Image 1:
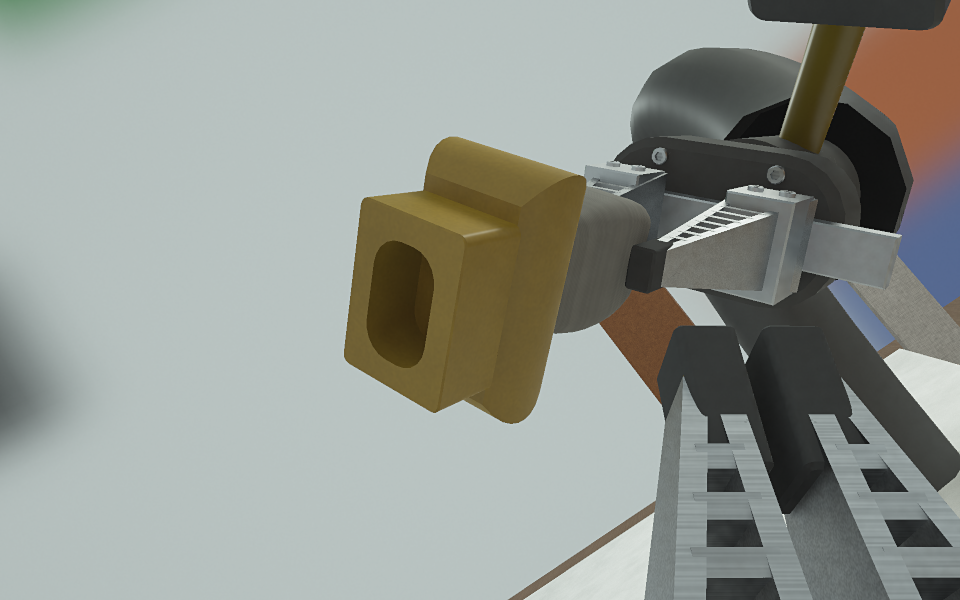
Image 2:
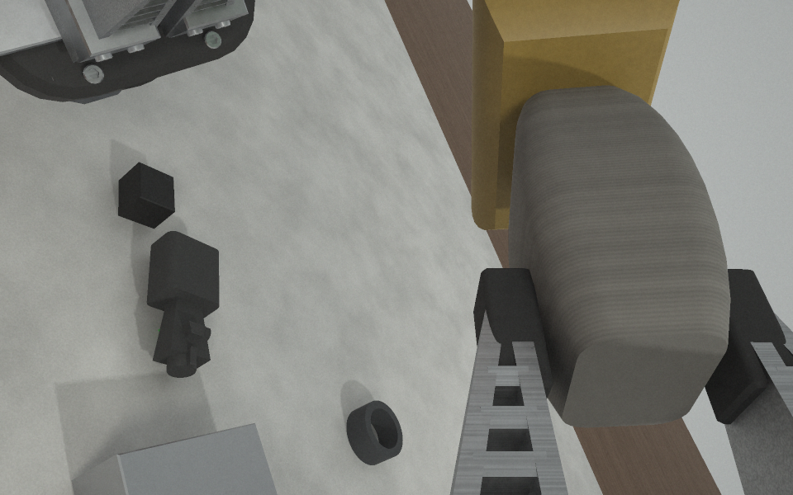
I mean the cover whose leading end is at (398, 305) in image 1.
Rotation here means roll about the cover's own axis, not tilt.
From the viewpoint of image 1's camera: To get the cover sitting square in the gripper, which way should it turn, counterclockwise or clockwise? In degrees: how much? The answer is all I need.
Counterclockwise, 6°
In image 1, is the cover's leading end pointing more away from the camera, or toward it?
Toward
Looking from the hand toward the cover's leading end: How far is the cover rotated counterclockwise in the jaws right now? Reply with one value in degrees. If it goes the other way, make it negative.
6
